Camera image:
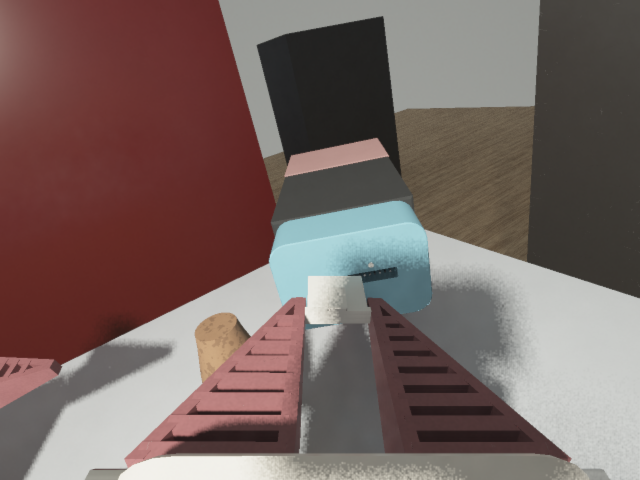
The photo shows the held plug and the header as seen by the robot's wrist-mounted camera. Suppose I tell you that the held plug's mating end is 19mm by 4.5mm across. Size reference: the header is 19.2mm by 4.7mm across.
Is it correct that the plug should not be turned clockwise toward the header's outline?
Yes
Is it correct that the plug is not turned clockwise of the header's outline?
No
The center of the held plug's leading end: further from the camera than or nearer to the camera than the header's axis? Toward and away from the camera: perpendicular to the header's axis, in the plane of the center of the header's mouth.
Nearer
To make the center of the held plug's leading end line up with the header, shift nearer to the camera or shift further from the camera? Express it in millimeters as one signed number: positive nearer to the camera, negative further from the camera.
-5.4
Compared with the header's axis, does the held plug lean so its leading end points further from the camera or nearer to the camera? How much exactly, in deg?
Nearer, 2°
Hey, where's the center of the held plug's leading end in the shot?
(334, 280)
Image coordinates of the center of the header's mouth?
(372, 276)
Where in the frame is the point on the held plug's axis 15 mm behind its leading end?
(336, 306)
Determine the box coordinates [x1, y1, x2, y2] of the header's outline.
[347, 266, 398, 285]
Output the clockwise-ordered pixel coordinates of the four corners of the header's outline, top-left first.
(347, 275), (397, 266), (398, 276), (349, 285)
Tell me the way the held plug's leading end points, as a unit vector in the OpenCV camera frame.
[-0.03, -0.47, 0.88]
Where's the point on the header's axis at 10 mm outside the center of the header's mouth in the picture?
(376, 291)
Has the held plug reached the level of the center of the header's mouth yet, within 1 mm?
No
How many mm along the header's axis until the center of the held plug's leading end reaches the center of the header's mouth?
8.0 mm
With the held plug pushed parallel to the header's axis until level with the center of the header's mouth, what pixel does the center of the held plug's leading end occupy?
(334, 269)
